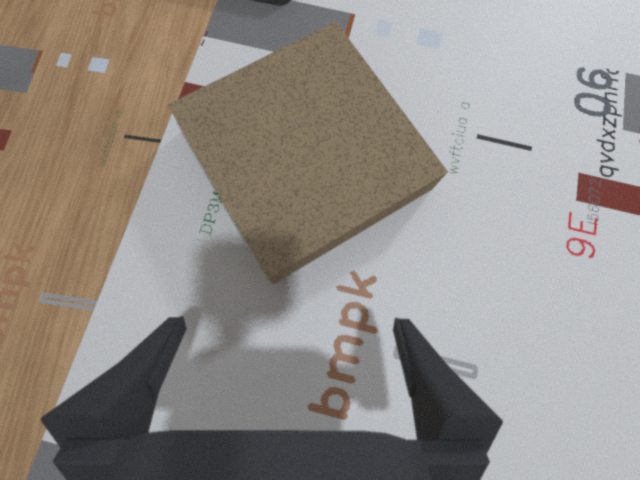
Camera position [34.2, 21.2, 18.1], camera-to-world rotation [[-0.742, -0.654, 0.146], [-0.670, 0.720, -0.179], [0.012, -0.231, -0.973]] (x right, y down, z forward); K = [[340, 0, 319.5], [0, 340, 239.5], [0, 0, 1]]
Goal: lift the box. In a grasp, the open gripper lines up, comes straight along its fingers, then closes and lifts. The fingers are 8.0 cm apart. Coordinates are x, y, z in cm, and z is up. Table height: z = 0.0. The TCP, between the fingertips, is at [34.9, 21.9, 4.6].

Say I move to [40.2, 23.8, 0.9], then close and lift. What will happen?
A finger hits the box on the way in.
